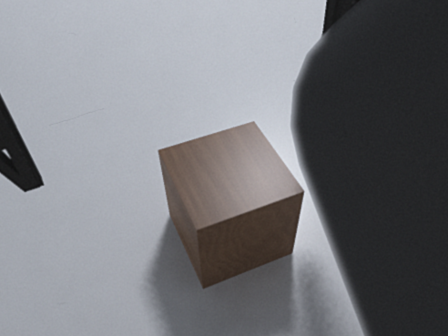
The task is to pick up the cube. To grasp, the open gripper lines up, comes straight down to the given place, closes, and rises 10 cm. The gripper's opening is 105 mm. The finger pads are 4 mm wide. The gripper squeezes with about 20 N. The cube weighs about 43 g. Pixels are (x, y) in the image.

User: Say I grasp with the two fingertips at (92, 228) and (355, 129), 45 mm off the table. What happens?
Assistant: The fingers miss it, and close on air.
